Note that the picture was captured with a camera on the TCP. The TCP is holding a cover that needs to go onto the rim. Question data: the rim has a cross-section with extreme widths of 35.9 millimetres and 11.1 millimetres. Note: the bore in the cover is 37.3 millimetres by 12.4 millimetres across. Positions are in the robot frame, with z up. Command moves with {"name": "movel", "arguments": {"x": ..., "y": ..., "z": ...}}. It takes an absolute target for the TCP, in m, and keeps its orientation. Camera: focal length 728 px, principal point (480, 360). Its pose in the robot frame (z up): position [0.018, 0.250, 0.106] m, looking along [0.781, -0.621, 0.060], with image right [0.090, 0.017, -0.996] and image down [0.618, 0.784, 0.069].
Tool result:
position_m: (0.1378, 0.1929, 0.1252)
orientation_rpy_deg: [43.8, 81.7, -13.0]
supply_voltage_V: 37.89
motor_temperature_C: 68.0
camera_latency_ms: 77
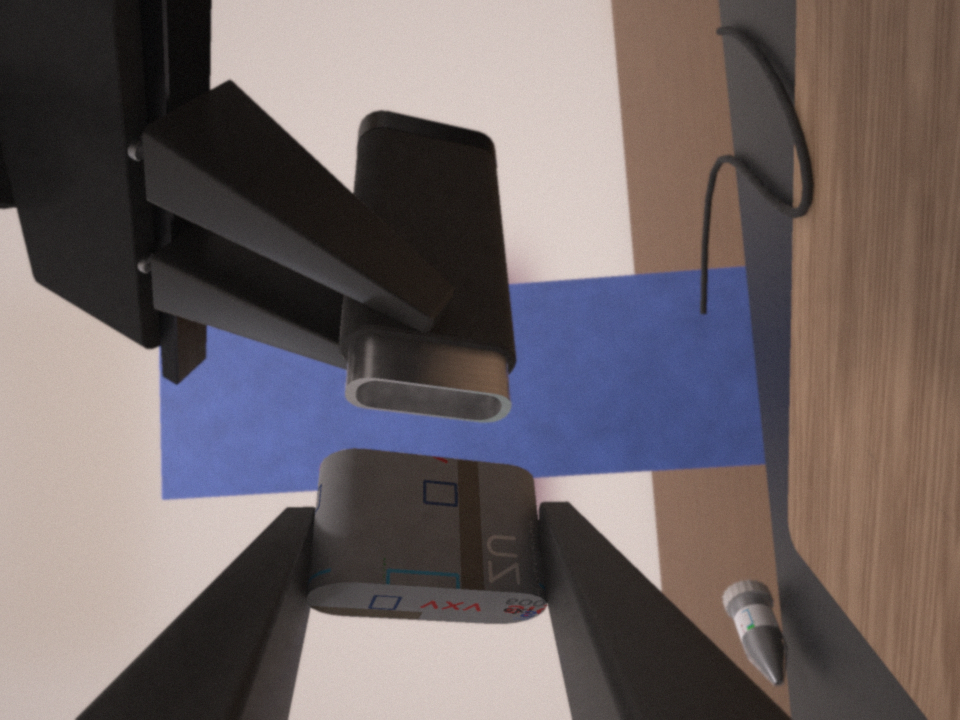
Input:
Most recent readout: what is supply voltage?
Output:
37.89 V
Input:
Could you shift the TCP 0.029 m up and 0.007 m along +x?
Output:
{"name": "movel", "arguments": {"x": 0.1448, "y": 0.1929, "z": 0.1542}}
